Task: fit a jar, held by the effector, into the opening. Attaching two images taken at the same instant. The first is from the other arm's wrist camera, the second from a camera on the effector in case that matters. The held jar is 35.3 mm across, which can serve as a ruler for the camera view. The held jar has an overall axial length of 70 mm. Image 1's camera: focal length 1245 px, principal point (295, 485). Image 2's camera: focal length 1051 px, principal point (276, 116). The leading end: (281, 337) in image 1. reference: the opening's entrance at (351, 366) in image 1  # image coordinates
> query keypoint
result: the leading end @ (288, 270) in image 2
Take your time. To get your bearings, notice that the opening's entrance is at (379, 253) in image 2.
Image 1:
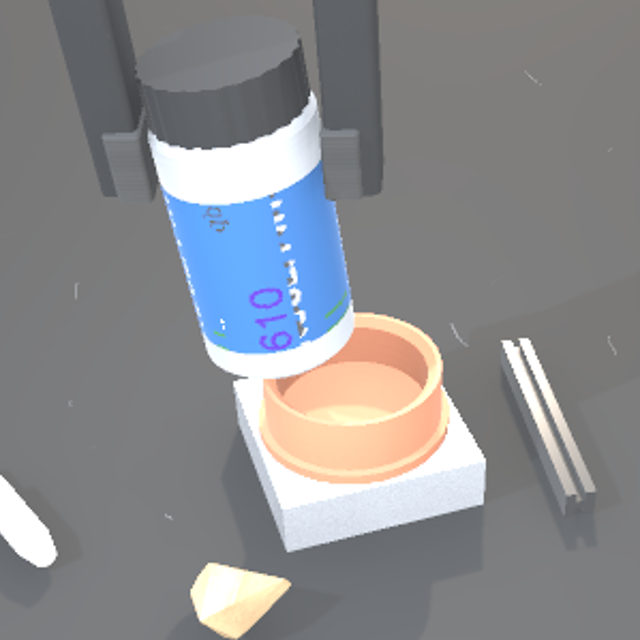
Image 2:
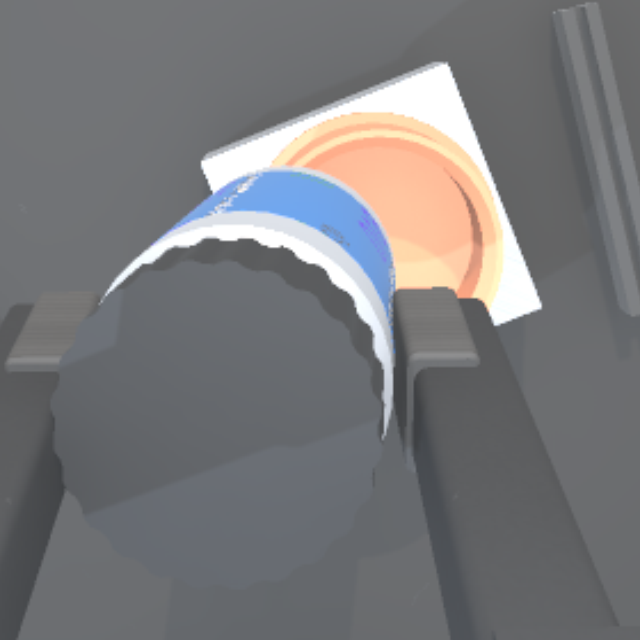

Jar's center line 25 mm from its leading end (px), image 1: (260, 246)
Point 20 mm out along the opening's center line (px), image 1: (347, 297)
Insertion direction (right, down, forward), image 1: [0.07, 0.72, 0.69]
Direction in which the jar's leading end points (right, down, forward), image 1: [0.17, 0.72, 0.67]
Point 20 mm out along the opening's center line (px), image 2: (391, 280)
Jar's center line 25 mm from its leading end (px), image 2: (269, 309)
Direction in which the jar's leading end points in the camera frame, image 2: [0.12, -0.08, 0.99]
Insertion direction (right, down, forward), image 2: [0.01, -0.08, 1.00]
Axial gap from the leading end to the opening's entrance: 9 mm
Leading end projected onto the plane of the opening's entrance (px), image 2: (287, 258)
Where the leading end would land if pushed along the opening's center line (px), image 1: (284, 367)
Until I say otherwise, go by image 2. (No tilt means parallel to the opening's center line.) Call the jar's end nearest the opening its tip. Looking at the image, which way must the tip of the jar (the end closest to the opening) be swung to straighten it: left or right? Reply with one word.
left
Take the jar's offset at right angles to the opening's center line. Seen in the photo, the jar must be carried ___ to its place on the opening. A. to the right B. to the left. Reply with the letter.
A
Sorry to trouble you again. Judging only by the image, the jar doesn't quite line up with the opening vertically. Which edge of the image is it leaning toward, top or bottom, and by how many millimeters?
Bottom, 1 mm
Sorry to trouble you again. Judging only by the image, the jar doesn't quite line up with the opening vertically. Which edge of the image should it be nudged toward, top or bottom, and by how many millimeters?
Top, 1 mm
